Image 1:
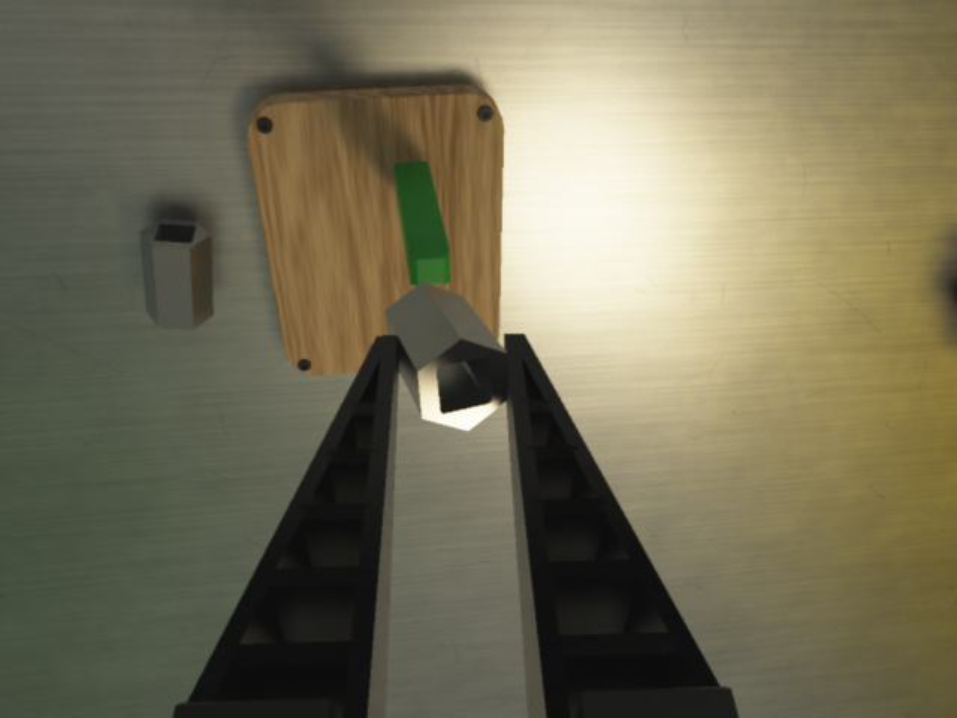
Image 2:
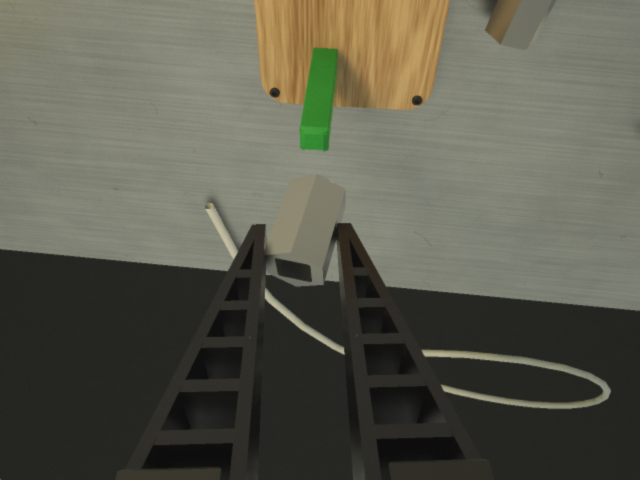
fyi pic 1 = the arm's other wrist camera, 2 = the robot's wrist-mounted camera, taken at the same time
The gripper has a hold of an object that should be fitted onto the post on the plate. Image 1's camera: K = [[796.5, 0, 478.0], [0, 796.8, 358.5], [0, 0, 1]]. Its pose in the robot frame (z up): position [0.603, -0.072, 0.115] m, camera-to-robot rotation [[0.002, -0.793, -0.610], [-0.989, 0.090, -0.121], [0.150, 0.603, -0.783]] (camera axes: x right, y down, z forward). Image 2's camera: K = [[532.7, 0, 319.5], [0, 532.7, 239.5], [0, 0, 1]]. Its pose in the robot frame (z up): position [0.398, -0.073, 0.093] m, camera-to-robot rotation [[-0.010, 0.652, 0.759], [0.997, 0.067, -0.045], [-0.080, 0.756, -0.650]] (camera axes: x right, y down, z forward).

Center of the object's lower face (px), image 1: [425, 323]
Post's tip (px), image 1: [430, 270]
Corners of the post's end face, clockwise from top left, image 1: [412, 257], [447, 254], [447, 283], [414, 286]
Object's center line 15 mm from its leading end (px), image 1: [446, 356]
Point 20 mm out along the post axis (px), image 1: [440, 320]
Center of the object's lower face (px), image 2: [318, 193]
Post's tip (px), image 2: [313, 142]
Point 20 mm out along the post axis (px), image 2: [308, 184]
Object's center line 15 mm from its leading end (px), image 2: [305, 234]
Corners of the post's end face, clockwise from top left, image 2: [301, 131], [326, 132], [325, 152], [302, 150]
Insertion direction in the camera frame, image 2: [0.08, -0.76, 0.65]
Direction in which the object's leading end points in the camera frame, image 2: [0.25, -0.82, 0.51]
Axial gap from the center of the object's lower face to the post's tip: 22.3 mm
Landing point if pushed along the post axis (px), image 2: [324, 145]
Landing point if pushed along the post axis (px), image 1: [416, 267]

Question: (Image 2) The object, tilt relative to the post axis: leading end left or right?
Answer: Right

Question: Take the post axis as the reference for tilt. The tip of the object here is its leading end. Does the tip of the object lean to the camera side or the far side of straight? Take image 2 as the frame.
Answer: It leans to the camera side, by 10°.

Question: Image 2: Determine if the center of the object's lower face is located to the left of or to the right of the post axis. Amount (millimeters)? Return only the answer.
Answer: 3.4 mm right

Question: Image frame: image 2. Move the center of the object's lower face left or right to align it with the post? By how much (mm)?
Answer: 3.4 mm left

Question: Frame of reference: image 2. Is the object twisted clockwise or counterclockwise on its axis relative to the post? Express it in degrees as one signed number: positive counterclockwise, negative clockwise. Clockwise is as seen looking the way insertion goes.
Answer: 1

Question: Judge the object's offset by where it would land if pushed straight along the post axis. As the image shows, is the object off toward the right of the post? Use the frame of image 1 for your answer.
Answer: No

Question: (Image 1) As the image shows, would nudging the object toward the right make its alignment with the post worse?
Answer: No
